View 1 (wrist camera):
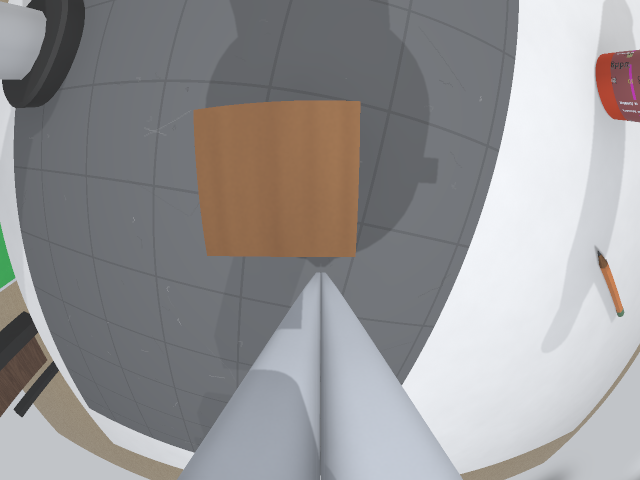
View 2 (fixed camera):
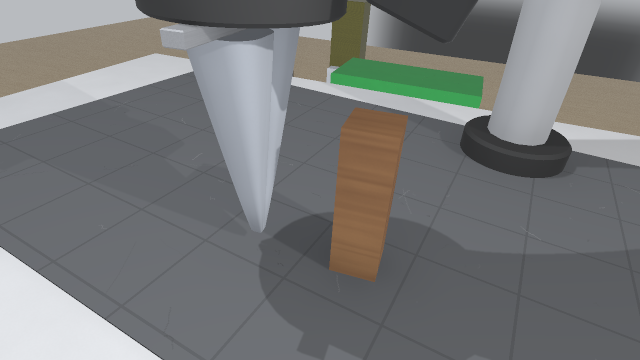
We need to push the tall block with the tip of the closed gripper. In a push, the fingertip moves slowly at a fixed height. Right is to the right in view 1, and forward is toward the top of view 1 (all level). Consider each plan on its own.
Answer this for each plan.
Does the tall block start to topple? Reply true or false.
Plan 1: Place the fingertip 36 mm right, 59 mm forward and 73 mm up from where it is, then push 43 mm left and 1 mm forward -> true
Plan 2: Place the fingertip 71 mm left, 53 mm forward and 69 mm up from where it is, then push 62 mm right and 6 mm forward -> true
